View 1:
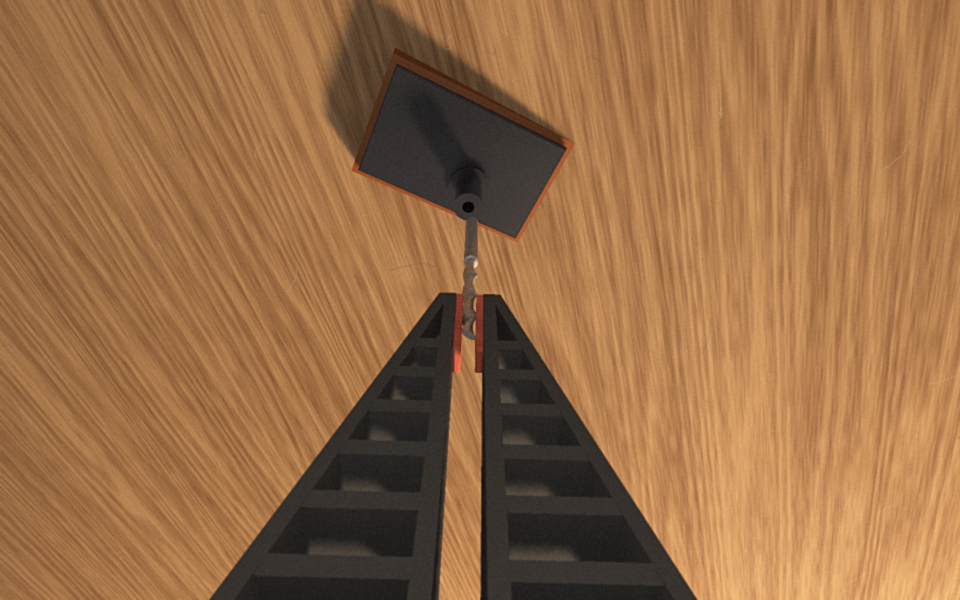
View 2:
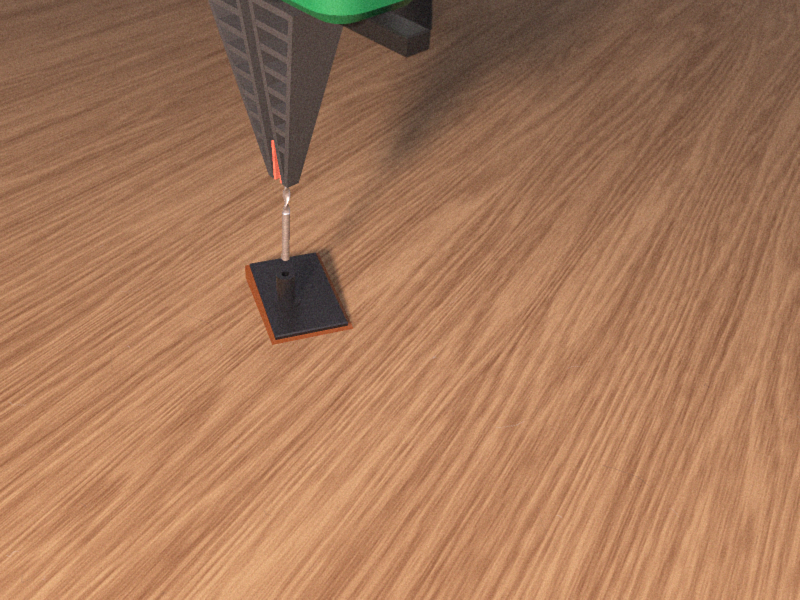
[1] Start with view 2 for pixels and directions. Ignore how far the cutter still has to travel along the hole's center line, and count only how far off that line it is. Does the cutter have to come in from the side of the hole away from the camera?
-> No
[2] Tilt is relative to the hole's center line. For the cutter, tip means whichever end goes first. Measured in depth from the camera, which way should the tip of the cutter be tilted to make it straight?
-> Away from the camera
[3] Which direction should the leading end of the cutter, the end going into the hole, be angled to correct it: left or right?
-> right
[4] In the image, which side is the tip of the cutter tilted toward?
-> Left
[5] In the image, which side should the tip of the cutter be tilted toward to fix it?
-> Right
